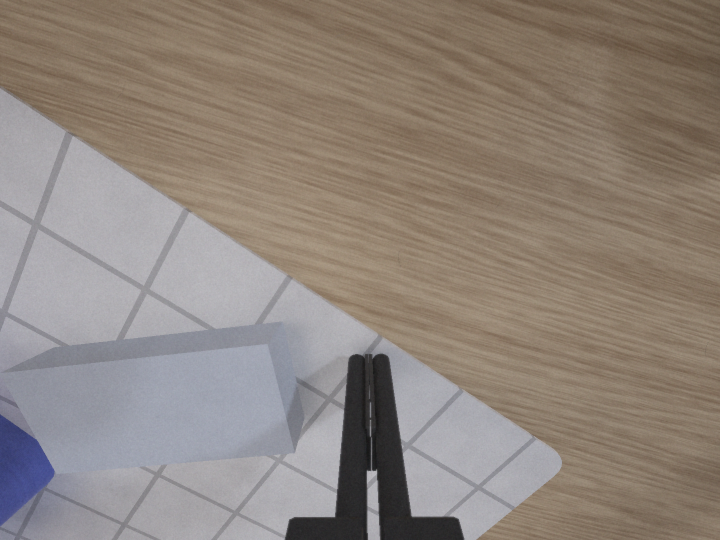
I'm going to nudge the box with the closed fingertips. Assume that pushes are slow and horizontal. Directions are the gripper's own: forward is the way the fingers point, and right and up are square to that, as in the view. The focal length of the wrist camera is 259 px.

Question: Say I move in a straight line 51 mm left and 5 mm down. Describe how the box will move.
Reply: It slides along with almost no turn.

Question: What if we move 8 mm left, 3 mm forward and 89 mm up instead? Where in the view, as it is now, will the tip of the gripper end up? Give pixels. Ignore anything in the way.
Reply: (344, 190)

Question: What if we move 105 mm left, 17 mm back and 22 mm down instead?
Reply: (155, 436)
